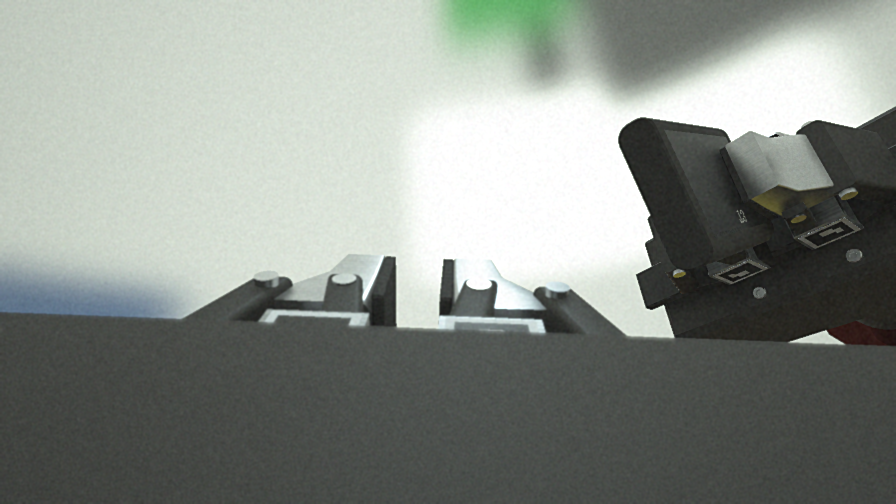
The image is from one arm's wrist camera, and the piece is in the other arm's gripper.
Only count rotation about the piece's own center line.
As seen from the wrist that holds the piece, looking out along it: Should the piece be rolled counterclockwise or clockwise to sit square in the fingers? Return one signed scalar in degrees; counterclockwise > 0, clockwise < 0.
-5
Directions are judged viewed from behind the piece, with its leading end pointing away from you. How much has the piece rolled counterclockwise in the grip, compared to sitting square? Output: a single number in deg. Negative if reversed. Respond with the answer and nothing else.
5
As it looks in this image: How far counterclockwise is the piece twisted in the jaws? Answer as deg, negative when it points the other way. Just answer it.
-5
